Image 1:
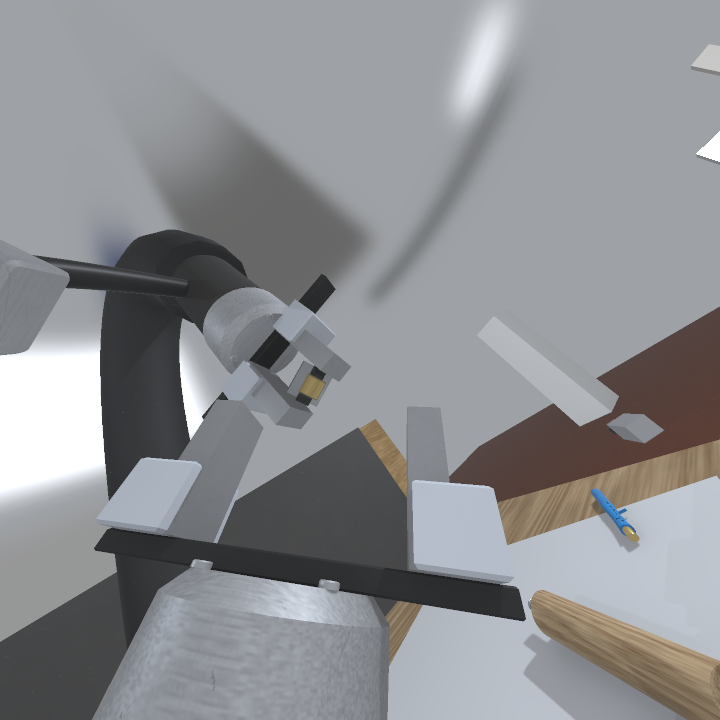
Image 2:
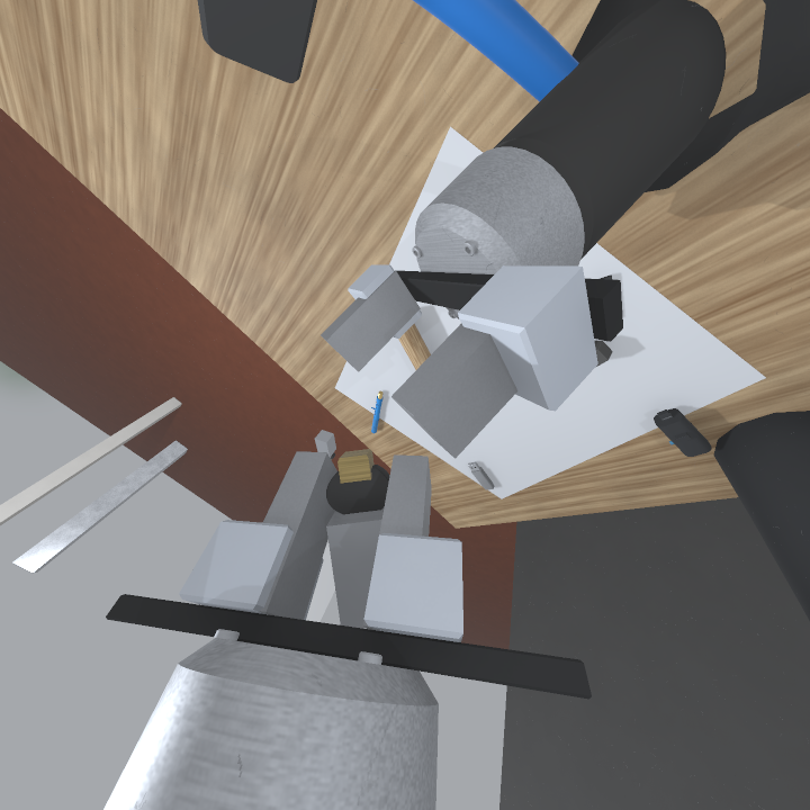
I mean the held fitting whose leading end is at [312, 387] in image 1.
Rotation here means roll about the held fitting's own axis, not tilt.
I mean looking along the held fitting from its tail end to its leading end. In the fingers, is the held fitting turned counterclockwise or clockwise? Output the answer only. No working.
clockwise
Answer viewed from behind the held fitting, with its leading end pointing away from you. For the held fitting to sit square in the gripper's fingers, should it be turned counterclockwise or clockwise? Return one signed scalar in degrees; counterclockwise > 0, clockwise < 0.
10
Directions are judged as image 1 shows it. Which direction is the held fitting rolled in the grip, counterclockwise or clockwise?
counterclockwise
